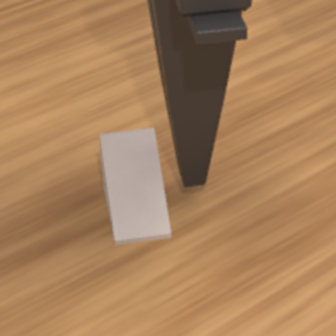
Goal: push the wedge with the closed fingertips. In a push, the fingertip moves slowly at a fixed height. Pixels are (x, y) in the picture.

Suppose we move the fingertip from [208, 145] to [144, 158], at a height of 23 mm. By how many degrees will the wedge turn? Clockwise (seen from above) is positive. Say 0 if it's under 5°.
-10
